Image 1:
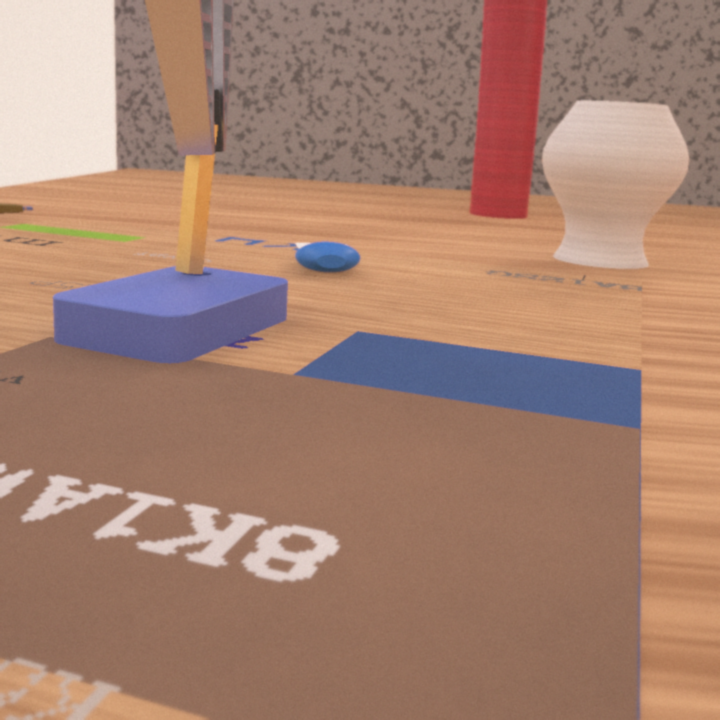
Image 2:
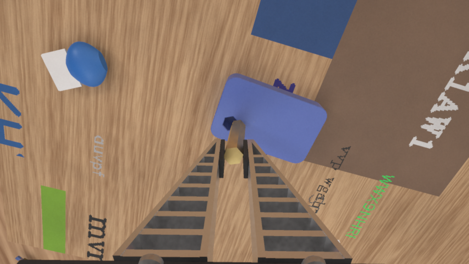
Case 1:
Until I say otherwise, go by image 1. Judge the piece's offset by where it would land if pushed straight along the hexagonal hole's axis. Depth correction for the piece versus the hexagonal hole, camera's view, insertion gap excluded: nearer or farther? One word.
farther
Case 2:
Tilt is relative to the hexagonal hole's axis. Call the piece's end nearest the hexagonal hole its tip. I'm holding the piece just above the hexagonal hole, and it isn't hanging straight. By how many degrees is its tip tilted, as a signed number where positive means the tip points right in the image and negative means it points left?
-5°
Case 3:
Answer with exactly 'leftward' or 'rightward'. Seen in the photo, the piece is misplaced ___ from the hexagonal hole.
leftward
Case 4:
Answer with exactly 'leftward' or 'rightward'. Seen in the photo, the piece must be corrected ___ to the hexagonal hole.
rightward
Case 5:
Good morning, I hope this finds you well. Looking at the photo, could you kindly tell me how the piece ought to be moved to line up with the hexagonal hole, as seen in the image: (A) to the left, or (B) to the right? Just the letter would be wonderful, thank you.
B
